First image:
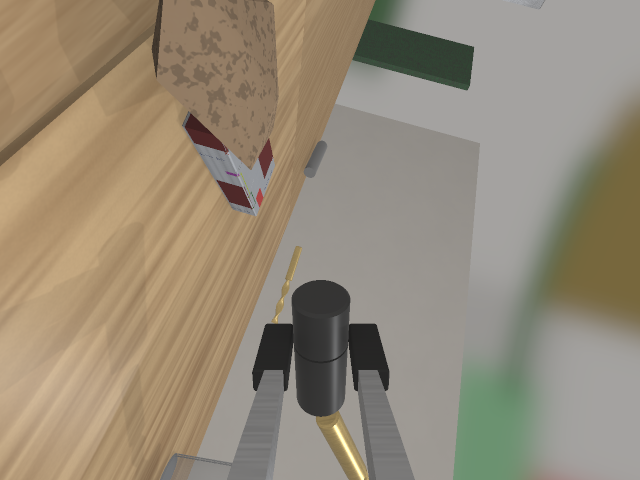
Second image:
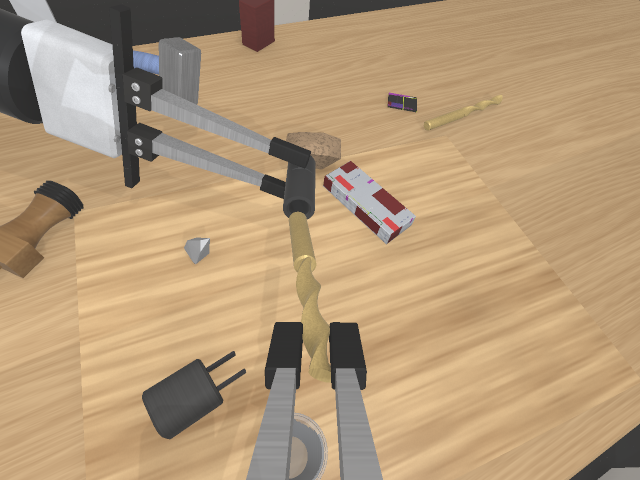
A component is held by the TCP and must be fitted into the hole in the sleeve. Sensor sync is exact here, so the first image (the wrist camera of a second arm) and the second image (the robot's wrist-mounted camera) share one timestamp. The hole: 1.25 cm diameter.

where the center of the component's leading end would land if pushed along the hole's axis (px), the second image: (298, 205)
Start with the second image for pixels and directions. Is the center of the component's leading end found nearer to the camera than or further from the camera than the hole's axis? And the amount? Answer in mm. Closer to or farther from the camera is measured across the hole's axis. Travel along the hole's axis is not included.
2.5 mm nearer
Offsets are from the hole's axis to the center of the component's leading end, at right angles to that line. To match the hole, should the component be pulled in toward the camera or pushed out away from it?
Pushed out
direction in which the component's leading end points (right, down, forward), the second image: [-0.12, -0.48, 0.87]
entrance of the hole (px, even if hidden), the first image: (320, 394)
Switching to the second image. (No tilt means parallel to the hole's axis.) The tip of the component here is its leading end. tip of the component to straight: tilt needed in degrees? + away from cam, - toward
-16.5°
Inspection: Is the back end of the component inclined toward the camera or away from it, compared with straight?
The back end is inclined 16.5° toward the camera.
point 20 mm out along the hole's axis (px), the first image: (320, 424)
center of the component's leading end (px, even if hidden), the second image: (297, 219)
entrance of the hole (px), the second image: (298, 209)
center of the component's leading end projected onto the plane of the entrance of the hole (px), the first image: (327, 396)
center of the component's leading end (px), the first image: (326, 415)
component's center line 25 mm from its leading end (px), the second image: (300, 239)
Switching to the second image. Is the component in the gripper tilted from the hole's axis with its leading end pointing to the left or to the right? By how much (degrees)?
5.5° left
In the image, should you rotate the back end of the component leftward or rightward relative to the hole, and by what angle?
Leftward, 5.5°
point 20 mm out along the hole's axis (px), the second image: (297, 231)
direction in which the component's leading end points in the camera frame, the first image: [-0.30, -0.79, -0.53]
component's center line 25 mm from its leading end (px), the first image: (343, 446)
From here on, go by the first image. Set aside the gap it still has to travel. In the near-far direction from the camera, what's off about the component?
It's too near the camera.
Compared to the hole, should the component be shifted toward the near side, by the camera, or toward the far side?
Toward the far side, 0.8 mm.
